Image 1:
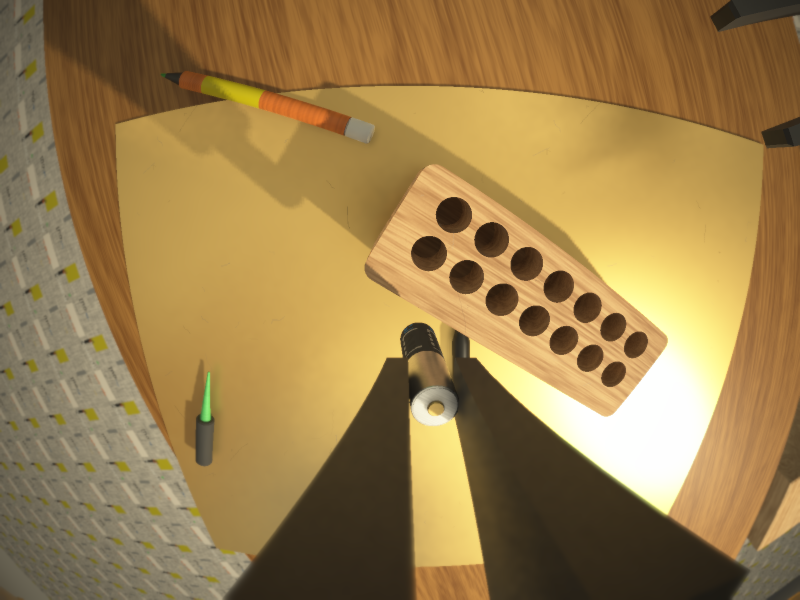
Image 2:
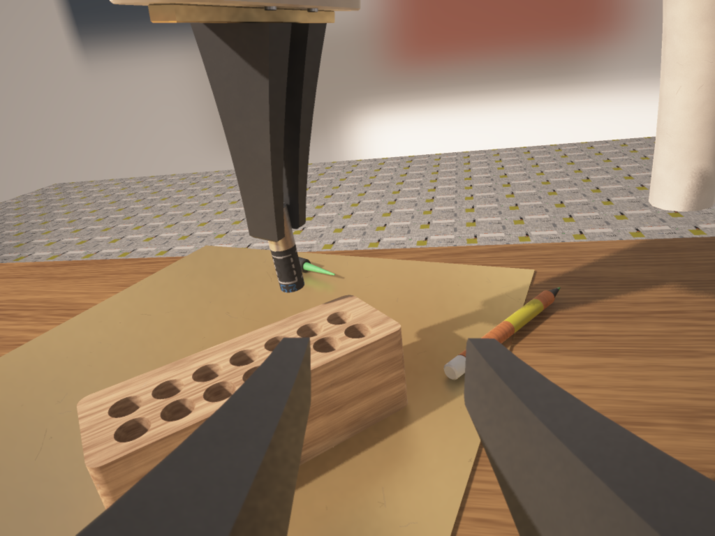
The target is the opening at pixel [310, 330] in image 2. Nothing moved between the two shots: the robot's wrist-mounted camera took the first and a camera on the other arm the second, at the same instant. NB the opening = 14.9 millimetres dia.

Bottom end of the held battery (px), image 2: [292, 286]
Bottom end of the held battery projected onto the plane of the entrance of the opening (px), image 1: [416, 325]
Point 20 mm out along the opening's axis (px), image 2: [304, 297]
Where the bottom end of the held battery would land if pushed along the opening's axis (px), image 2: [296, 307]
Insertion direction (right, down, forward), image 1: [0.00, -0.31, 0.95]

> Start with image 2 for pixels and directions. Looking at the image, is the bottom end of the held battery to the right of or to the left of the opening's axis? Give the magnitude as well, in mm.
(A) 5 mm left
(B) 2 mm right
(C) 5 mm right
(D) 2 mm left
A

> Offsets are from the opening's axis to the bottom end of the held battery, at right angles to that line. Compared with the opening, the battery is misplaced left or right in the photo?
Left
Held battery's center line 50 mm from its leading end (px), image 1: [435, 407]
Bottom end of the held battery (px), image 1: [417, 338]
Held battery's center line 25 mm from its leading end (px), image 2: [283, 248]

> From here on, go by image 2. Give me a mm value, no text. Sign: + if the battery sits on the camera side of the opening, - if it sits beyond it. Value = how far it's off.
-30

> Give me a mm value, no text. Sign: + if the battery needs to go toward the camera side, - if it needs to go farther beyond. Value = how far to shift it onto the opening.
30
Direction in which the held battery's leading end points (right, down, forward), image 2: [0.15, 0.88, 0.46]

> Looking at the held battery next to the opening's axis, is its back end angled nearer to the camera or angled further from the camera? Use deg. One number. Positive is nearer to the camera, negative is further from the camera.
+3

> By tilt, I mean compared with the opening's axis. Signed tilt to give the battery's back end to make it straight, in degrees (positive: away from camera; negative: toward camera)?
+3°
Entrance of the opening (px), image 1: [466, 277]
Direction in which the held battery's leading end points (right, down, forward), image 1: [-0.08, -0.31, 0.95]

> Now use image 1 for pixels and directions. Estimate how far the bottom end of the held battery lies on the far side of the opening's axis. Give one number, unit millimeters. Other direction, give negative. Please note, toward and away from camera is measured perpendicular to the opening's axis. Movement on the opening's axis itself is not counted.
+15
